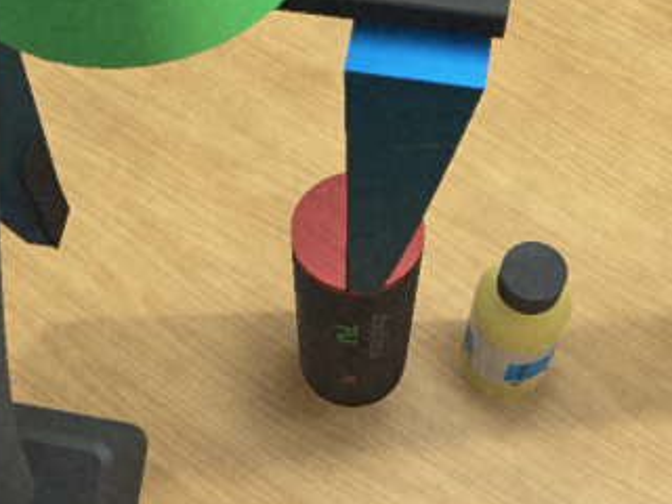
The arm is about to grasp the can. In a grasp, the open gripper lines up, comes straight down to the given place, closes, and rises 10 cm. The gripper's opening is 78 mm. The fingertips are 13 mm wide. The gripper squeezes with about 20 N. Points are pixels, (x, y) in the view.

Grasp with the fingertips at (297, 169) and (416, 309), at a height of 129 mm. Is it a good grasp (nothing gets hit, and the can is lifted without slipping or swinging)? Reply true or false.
true
